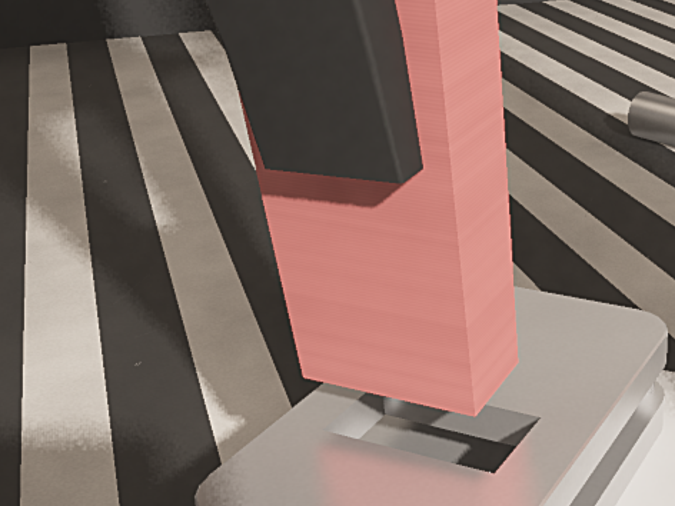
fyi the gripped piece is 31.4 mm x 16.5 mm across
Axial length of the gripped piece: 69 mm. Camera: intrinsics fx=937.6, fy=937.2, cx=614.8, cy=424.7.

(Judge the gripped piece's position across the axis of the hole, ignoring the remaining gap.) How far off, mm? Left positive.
2.2 mm
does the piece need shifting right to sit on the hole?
yes
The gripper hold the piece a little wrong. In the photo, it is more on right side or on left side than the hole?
Left side
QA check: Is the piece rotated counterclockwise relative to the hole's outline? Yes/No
Yes
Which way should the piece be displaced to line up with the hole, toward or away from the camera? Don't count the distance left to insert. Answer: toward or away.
toward
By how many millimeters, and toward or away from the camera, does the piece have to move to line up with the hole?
6.3 mm toward the camera.
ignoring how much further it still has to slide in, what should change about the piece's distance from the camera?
make it closer
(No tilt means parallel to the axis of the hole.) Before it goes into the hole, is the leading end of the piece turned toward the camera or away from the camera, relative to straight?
away
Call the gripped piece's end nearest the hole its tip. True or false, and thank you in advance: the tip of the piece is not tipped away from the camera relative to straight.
False
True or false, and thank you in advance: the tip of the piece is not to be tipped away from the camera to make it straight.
True
